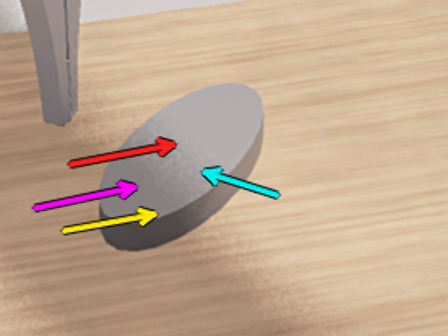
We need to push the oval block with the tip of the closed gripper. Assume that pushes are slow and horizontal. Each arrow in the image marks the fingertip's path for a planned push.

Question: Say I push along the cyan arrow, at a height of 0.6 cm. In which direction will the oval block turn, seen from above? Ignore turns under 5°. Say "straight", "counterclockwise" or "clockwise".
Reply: straight
